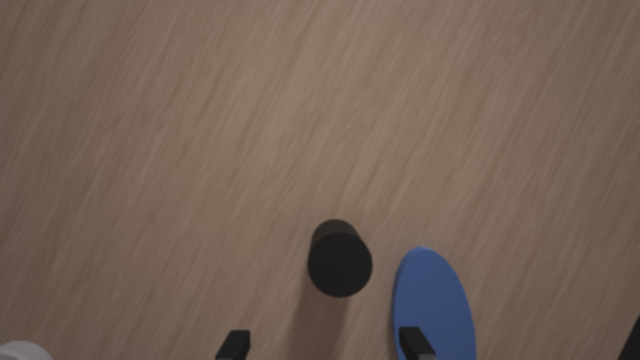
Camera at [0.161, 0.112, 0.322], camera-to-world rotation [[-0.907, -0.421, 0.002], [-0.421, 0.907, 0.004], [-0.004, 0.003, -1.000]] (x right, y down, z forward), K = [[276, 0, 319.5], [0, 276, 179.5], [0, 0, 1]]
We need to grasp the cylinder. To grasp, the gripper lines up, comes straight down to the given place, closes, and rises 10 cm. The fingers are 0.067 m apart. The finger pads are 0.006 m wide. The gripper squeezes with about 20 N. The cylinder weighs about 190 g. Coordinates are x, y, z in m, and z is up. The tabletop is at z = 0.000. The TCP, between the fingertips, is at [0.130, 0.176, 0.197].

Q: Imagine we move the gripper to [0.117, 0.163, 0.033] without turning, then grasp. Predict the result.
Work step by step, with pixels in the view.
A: Open fingertips: [306, 242] and [370, 240]
Their height above the table: 0.033 m
Way in: clear.
The fingers overlap it by 0.048 m from their tips.
Width at the pads: 0.055 m
Once gripped, the pads press on it about 10° from head-on.
Weight: about 190 g
Center of mass: [337, 252], 0.010 m horizontally from the middle of where it's gripped
The pads can hold that.
Answer: It's held firmly, and lifts cleanly.

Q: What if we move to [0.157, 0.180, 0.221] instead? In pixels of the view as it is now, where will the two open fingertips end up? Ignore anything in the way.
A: [164, 353] and [346, 350]

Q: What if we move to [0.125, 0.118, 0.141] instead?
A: [316, 213] and [418, 210]

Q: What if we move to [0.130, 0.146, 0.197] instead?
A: [279, 278] and [426, 275]

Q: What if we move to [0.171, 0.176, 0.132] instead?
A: [220, 259] and [317, 256]

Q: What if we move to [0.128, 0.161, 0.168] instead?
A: [278, 285] and [398, 283]

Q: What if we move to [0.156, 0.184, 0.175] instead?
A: [210, 306] and [335, 303]

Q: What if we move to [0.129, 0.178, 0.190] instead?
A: [254, 334] and [394, 331]

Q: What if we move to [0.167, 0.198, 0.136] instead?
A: [209, 292] and [308, 290]
